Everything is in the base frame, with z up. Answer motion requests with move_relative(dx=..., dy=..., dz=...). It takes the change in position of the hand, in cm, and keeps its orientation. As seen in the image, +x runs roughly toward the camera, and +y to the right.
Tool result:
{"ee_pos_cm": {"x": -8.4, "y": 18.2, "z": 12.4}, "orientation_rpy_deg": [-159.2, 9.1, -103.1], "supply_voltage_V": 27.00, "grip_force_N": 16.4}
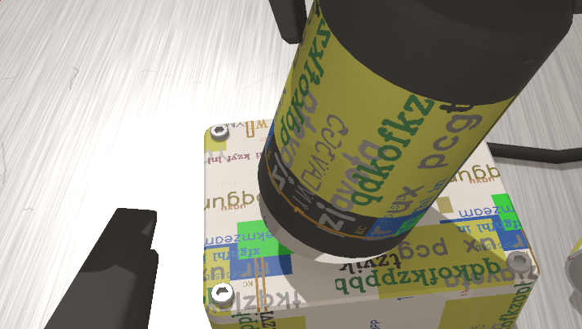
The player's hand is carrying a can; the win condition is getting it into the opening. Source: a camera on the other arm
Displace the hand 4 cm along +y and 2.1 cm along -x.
move_relative(dx=-2.1, dy=4.0, dz=0.0)
